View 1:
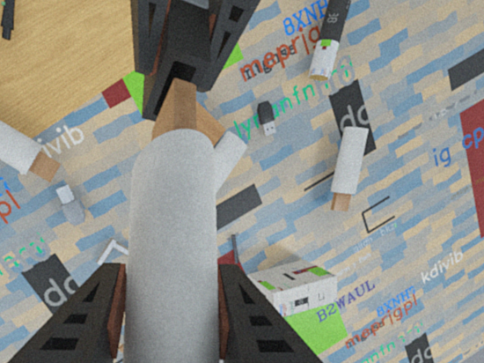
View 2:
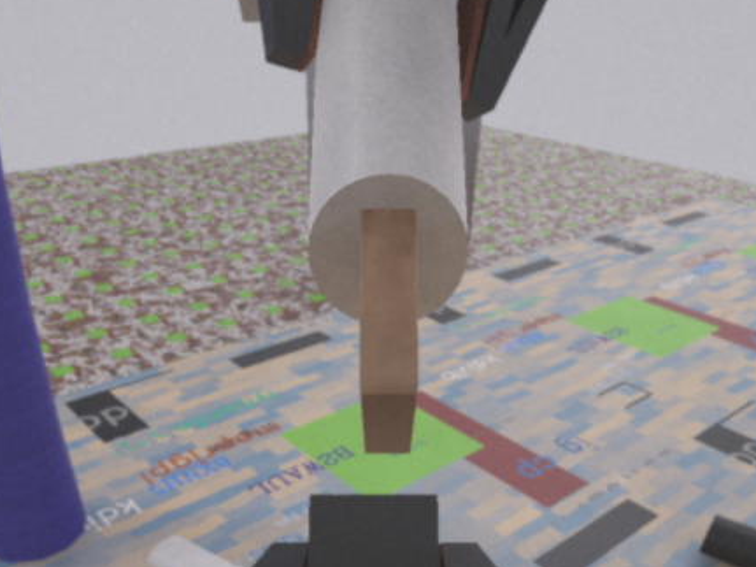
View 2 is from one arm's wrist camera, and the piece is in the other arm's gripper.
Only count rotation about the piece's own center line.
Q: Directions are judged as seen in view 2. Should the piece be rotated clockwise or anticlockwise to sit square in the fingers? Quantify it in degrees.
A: Clockwise, 20 deg
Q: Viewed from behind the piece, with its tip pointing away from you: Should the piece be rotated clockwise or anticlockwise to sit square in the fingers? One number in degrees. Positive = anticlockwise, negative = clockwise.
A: 20
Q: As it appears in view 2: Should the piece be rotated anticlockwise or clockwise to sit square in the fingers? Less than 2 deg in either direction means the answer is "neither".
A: Clockwise
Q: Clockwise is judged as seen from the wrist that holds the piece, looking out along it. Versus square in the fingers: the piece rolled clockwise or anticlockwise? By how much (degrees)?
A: Clockwise, 20 deg
